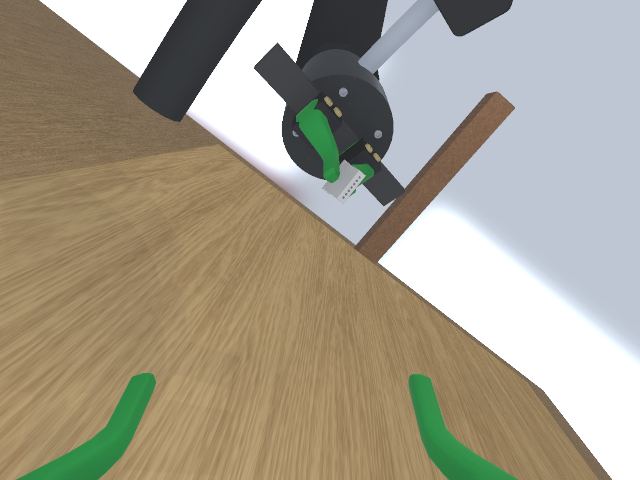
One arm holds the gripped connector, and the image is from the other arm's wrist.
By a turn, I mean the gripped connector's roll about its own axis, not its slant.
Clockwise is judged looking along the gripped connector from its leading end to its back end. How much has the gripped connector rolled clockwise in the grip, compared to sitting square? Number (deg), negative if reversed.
-5

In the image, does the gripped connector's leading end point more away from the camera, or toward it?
Toward
